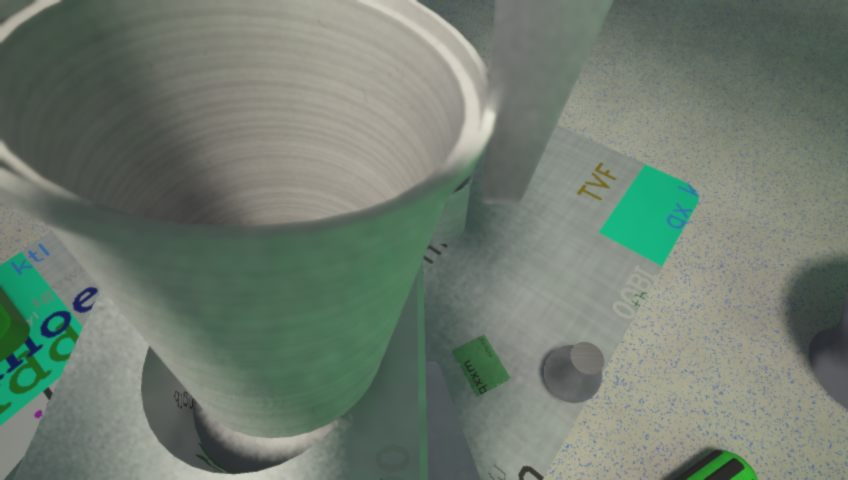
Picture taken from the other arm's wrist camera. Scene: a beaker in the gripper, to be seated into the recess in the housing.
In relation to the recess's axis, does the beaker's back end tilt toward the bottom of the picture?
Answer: No
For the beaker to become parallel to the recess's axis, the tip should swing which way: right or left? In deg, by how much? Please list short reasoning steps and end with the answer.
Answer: Tip at (289, 337)
50 mm back along its center line: (270, 145)
If it were straight, that would be at (173, 167)
The difference has a component of 81.6 px right
At about 9.2 px/mm, that's 81.6 / 9.2 = 8.9 mm
Its back end leans asin(8.9 / 50) = 10° that way, so its tip points left
=> Right, 10 deg
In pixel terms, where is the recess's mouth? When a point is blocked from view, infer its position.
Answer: (259, 348)
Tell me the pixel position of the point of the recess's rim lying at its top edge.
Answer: (280, 254)
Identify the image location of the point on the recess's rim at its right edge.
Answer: (369, 349)
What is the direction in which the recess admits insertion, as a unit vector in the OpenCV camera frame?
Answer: [-0.03, 0.55, 0.83]
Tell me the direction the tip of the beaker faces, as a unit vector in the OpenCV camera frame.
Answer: [-0.20, 0.62, 0.76]
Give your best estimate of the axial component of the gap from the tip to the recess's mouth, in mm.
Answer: 8.0 mm
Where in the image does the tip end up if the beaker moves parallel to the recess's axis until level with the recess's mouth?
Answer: (298, 349)
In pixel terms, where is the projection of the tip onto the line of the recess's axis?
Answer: (247, 335)
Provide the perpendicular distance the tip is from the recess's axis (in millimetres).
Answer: 8.6 mm
